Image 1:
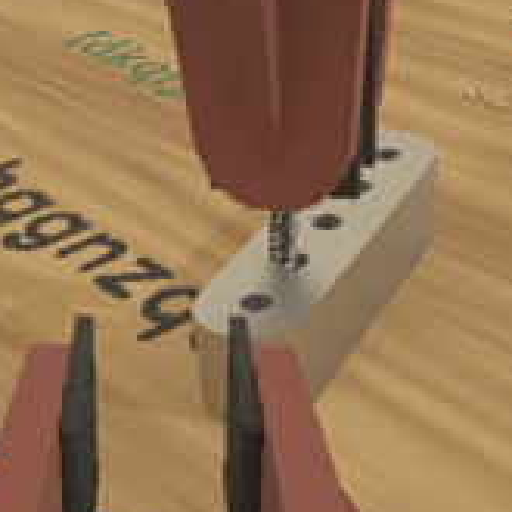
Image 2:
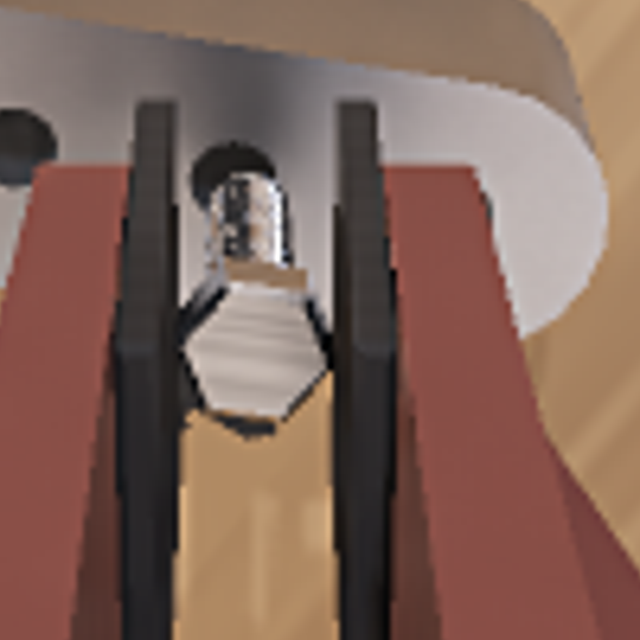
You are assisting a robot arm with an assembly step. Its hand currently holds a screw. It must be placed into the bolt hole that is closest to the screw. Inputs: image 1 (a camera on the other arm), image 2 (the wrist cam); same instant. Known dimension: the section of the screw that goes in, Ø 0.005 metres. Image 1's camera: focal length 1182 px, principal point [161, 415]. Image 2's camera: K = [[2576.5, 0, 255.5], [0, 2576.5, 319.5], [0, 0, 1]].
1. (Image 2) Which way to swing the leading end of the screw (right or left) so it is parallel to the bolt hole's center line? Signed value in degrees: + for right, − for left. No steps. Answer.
1.0
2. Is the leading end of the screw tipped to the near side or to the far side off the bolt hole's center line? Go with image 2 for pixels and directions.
far side
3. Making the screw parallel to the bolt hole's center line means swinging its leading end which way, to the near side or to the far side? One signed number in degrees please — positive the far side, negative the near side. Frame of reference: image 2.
-5.3
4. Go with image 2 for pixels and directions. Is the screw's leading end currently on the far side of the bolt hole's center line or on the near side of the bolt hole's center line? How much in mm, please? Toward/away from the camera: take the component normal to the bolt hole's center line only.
far side, 1.6 mm
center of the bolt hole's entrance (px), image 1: [293, 260]
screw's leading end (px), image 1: [281, 260]
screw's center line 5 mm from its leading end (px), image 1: [282, 234]
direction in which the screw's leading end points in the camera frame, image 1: [0.03, 0.76, 0.65]
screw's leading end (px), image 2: [248, 208]
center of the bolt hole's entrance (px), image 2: [233, 182]
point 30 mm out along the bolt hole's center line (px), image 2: [228, 438]
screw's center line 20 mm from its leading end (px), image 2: [254, 341]
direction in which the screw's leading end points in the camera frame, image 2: [-0.02, -0.40, 0.92]
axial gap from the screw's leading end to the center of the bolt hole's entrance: 0.4 mm
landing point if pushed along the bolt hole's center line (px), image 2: [248, 205]
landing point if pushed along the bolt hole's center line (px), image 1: [281, 262]
